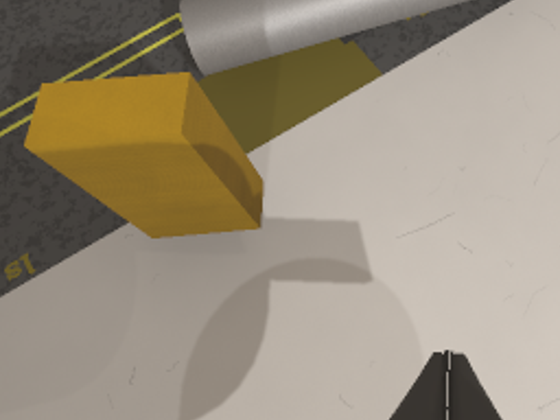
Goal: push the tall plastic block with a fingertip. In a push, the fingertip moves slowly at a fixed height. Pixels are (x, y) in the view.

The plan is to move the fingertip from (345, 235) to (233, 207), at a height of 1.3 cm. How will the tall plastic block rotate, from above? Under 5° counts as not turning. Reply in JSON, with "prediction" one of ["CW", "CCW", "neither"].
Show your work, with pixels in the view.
In the view, it goes mostly left.
The center of mass is at (168, 167). Projected to the push's height, it's at (199, 198).
The push's line passes through the center of mass.
Pushing left, through the center of mass, slides it with almost no turn.
Answer: {"prediction": "neither"}
